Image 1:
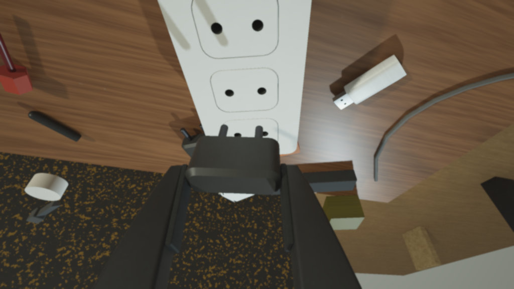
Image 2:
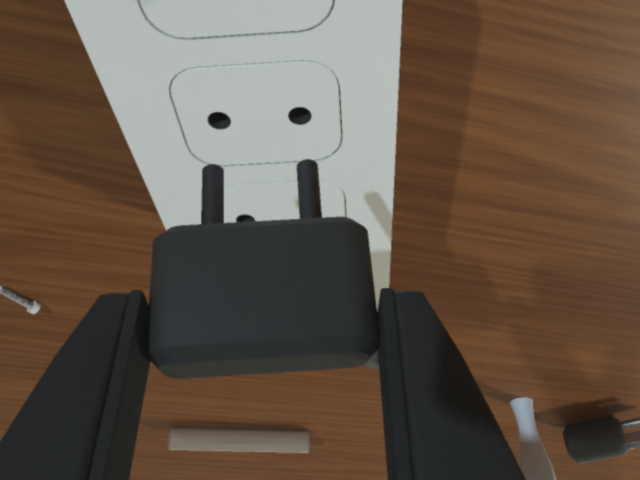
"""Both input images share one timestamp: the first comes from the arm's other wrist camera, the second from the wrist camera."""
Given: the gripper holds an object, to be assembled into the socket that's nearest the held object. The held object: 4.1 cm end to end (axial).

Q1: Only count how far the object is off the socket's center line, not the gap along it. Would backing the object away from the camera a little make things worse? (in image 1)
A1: Yes
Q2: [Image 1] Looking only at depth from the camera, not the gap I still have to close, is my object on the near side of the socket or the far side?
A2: It's on the far side.
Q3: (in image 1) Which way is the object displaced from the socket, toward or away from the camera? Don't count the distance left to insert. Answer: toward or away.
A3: away
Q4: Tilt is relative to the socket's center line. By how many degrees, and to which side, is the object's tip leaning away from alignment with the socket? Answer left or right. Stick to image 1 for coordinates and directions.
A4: 4.0 degrees, right
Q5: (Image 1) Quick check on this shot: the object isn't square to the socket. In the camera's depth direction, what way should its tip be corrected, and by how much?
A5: Toward the camera, 10.6°
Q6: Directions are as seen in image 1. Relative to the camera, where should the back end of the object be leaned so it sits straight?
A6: Away from the camera
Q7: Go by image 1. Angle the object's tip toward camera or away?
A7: toward
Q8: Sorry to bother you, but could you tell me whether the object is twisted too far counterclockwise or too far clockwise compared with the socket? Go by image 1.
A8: Clockwise
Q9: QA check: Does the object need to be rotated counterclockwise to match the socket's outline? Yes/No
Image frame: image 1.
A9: Yes
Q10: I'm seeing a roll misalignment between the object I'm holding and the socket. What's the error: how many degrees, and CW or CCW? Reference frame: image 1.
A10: 4.0° CW
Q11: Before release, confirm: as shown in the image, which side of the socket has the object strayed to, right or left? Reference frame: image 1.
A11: Left
